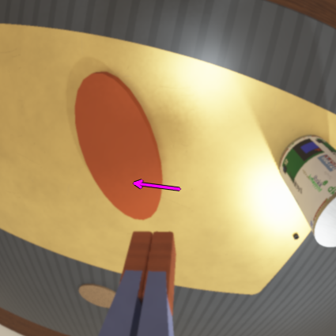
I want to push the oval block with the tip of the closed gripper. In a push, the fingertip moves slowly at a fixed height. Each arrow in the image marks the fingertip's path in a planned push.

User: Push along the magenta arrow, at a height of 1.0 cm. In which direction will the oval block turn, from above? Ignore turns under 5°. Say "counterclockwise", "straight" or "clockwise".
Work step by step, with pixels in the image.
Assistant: The push goes from (179, 189) to (134, 183).
In the image, it goes mostly left.
The center of mass is at (119, 153).
The push's line passes below the center of mass.
Pushing left, below the center of mass, turns it clockwise.
Answer: clockwise
